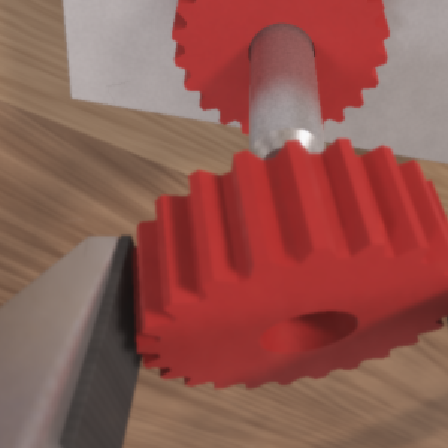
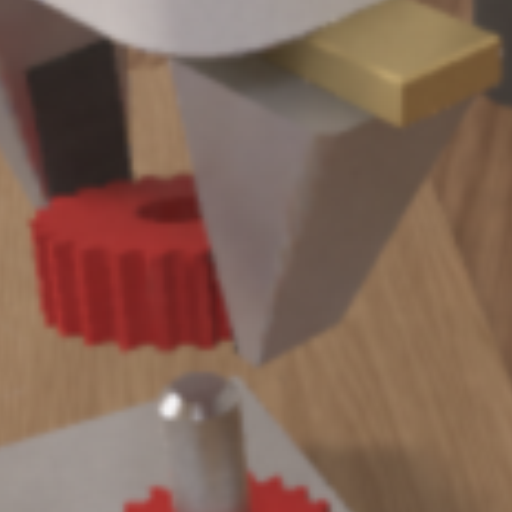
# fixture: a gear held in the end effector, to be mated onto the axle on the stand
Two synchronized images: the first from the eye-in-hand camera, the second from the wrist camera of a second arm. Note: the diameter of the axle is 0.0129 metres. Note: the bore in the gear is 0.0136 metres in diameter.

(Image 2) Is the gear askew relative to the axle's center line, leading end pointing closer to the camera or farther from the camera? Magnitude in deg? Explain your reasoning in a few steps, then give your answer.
Leading end at (188, 300)
10 mm back along its center line: (183, 237)
If it were straight, that would be at (181, 242)
The difference has a component of 6.4 px farther from the camera
At about 3.2 px/mm, that's 6.4 / 3.2 = 2.0 mm
Its tail end leans asin(2.0 / 10) = 12° that way, so its leading end points closer to the camera
=> 12° closer

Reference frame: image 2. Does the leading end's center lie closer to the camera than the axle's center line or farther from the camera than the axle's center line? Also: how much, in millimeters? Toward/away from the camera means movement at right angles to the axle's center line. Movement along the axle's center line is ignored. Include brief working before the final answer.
Image 2: leading end at (188, 300), axle at (197, 386)
Image 1: leading end at (289, 243), axle at (288, 167)
Let g be the gap along the axis, d the offset away from image 2's camera, and s the offset to the right in image 2
s ≈ 0.3 mm
In image 2 it looks 13.2 mm out along the axis: 0.83 g + 0.55 d = 13.2
In image 1 it looks -0.4 mm across the axis (right is positive): 0.83 d - 0.56 s = -0.4
Solving: g = 16.1 mm, d = -0.3 mm
=> 0.3 mm closer
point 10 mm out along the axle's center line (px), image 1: (290, 212)
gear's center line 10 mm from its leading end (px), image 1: (302, 304)
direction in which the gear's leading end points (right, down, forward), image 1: [-0.20, -0.85, 0.49]
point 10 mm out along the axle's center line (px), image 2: (190, 333)
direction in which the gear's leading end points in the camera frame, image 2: [0.03, 0.91, 0.41]
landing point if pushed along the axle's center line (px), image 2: (199, 387)
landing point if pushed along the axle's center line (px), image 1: (285, 168)

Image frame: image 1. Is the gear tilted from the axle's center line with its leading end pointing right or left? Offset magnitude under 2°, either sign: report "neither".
left
